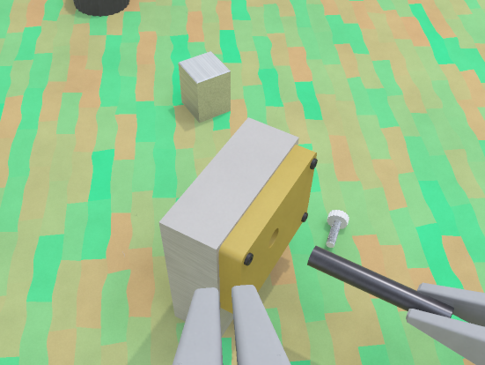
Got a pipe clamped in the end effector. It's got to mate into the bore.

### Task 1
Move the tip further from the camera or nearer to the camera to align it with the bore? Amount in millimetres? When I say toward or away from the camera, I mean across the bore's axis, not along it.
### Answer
Can't tell exactly from this view: probably between 2.0 mm nearer and 8.0 mm further. I'd look again from closer, or from another side.

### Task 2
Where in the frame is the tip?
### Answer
(312, 255)

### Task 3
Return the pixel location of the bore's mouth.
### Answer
(273, 238)

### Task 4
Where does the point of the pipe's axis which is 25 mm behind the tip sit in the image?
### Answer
(356, 275)

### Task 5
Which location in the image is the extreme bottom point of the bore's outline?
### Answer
(269, 248)

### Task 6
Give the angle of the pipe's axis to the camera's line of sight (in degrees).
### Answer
81 degrees

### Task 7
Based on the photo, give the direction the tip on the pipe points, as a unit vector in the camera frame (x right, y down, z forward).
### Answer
[-0.88, -0.40, 0.26]

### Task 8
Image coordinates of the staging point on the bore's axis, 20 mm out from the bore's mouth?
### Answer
(307, 253)

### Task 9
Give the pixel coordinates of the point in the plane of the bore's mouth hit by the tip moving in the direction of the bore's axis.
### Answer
(273, 237)
